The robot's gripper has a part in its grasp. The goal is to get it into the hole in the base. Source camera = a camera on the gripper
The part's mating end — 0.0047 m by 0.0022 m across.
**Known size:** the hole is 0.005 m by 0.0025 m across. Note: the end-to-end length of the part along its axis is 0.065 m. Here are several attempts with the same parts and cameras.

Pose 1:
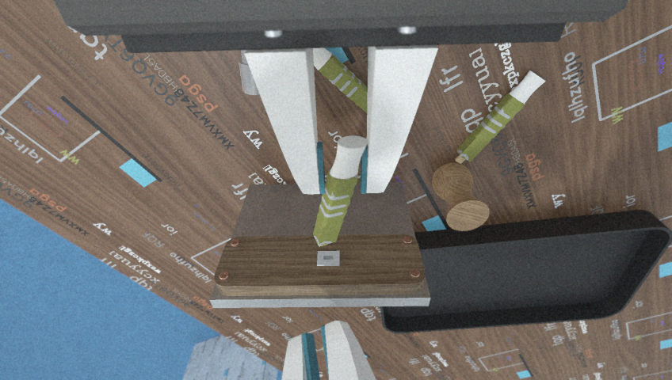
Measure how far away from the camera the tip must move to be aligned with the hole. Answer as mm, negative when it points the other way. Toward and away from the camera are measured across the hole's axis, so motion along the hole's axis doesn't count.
-0.2
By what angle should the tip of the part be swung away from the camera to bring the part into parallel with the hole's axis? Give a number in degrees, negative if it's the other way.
-9
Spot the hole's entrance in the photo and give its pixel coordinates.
(328, 257)
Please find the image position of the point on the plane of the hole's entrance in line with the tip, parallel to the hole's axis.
(323, 257)

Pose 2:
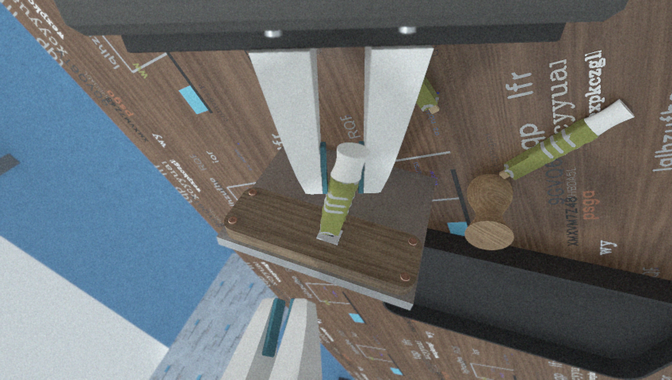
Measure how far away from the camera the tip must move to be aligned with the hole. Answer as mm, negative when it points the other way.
3.2
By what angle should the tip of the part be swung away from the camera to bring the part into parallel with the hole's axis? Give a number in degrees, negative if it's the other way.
-9
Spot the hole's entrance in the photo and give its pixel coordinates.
(329, 233)
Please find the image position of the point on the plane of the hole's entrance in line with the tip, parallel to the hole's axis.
(327, 238)

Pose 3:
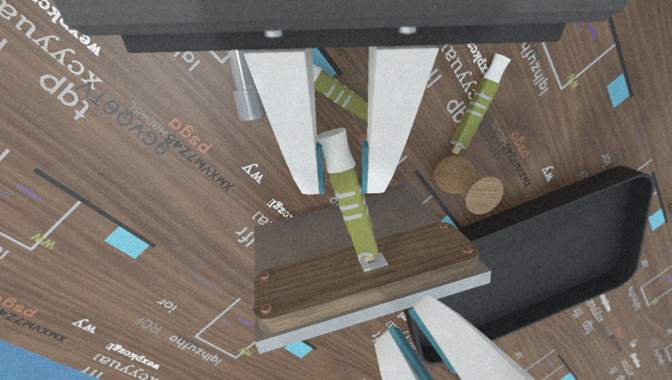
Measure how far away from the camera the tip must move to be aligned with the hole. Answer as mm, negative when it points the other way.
1.0
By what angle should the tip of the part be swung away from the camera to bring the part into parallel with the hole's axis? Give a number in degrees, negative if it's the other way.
-3
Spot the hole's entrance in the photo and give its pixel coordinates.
(372, 260)
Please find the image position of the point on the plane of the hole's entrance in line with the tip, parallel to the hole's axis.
(370, 262)

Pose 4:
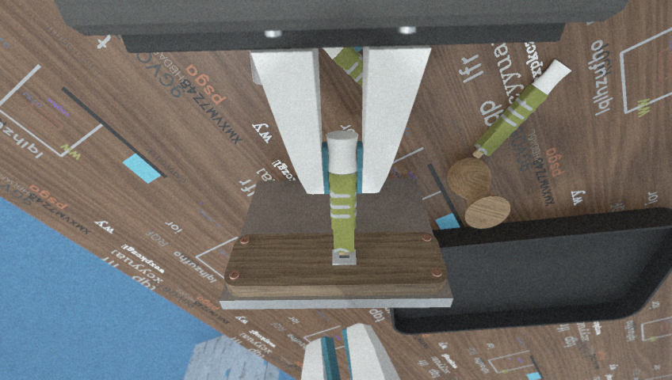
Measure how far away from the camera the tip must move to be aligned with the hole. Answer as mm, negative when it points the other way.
0.0
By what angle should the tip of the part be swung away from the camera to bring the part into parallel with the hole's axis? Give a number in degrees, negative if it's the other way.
0
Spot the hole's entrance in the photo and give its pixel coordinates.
(344, 256)
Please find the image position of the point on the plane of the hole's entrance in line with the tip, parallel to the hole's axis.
(344, 256)

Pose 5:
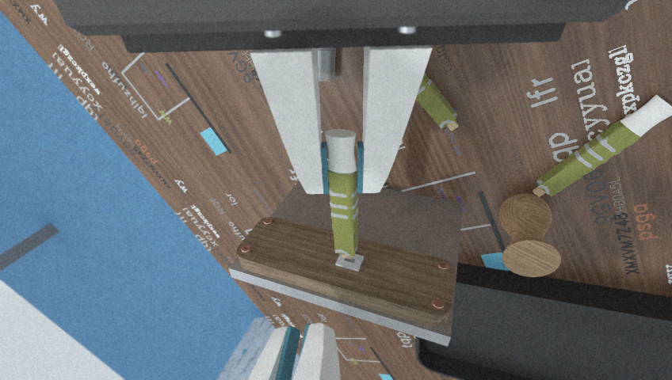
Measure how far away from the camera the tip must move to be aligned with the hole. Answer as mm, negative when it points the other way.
-0.7
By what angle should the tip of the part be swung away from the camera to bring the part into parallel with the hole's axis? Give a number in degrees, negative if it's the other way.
1
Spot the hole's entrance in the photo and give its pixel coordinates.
(349, 259)
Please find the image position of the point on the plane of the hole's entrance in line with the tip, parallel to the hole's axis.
(347, 258)

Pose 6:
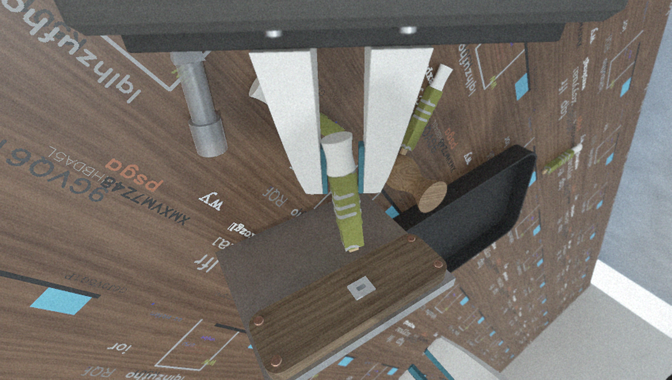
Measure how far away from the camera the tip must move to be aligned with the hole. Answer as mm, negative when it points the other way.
-7.7
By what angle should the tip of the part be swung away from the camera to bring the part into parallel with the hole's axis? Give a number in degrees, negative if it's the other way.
-2
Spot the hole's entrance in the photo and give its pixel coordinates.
(361, 287)
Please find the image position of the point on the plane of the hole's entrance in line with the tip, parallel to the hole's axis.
(354, 274)

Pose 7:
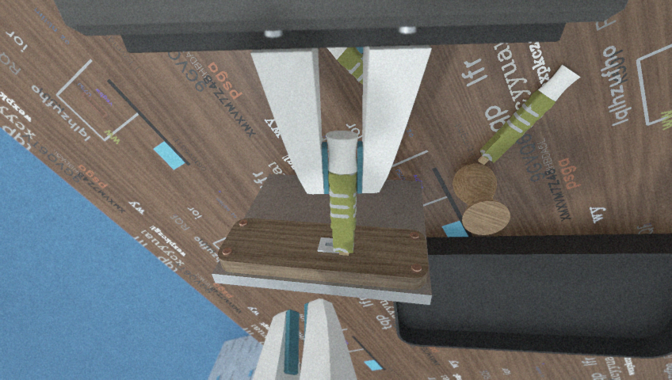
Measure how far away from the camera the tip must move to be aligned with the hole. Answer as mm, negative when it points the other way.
8.4
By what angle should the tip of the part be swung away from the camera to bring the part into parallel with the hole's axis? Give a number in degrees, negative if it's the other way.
-3
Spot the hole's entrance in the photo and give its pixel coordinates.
(330, 244)
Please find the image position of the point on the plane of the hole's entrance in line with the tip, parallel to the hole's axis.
(344, 256)

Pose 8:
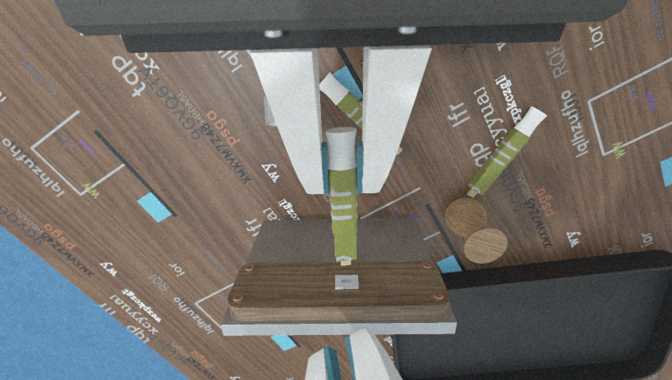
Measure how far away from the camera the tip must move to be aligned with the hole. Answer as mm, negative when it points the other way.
4.0
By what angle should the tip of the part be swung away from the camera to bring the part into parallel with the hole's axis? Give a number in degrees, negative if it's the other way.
-3
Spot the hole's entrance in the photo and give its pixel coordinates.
(346, 281)
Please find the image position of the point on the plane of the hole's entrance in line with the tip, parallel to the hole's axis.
(346, 286)
